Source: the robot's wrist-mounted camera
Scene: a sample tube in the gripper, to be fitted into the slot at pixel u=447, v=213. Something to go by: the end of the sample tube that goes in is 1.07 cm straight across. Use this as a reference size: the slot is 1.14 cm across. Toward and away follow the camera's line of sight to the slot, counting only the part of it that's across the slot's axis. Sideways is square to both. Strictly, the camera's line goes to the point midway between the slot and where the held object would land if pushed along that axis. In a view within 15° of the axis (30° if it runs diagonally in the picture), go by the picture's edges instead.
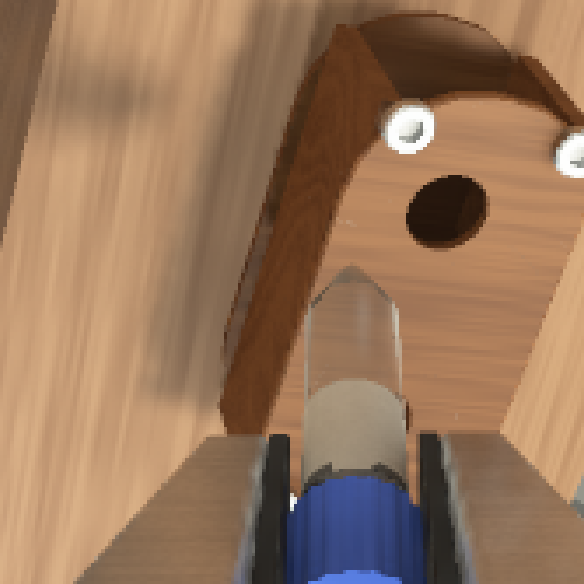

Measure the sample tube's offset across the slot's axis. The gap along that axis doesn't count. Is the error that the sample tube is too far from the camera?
No
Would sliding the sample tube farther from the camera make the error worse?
No
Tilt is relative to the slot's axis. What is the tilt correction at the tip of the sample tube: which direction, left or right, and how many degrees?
Left, 13°
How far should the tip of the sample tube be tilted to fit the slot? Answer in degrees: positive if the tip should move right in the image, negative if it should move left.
-13°
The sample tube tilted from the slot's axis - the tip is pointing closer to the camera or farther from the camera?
farther
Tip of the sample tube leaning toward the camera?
No
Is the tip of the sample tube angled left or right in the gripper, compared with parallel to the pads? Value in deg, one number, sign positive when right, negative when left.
0
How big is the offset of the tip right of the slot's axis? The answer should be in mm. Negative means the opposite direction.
-14.2
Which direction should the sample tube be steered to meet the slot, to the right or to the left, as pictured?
It should be steered to the right.
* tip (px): [351, 273]
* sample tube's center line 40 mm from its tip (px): [354, 502]
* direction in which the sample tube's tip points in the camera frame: [-0.01, -0.46, 0.89]
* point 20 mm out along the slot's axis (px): [499, 299]
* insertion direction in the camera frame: [-0.26, -0.45, 0.85]
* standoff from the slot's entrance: 11.9 mm
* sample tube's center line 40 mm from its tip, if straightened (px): [455, 494]
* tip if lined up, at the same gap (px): [477, 262]
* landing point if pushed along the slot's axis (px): [327, 222]
